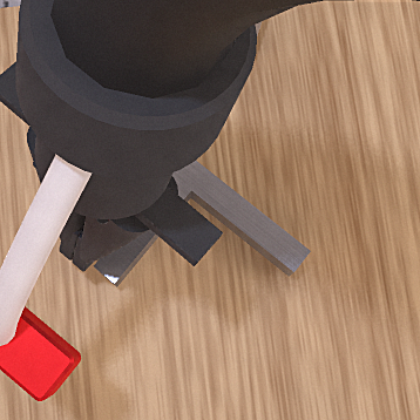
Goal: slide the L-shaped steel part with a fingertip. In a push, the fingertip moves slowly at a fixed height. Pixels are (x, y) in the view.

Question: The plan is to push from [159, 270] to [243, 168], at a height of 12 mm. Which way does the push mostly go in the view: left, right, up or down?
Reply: up

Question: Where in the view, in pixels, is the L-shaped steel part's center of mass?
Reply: [197, 222]

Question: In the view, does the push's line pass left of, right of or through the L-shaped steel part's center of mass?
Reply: Through it

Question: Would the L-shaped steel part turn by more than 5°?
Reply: No.
